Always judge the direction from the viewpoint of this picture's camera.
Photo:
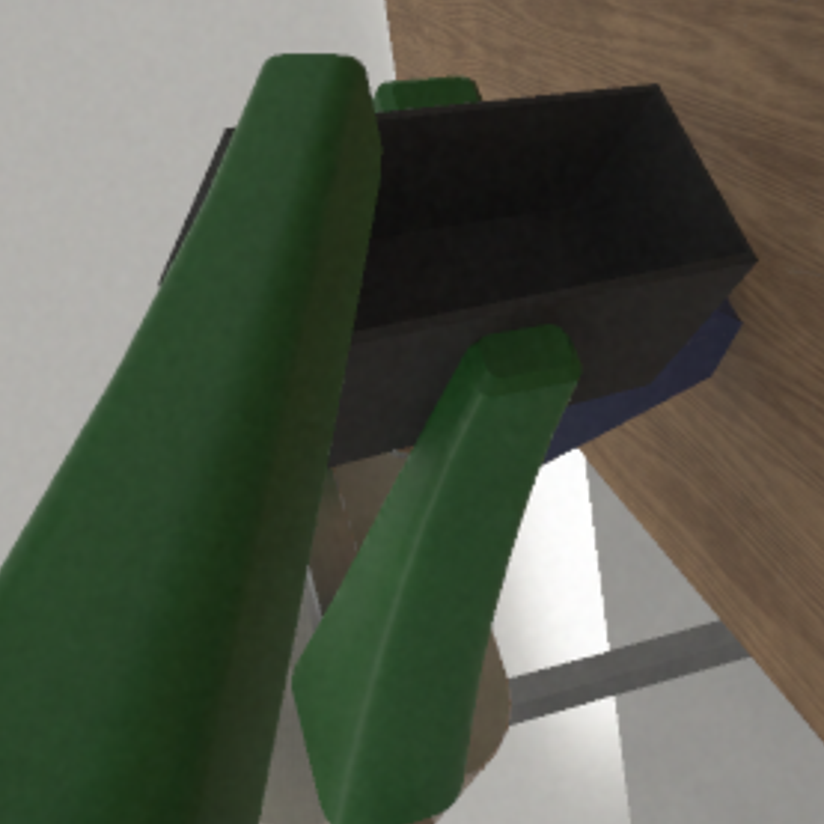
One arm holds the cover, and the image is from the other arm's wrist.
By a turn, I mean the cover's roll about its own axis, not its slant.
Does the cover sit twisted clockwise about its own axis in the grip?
no

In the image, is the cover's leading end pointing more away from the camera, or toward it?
toward
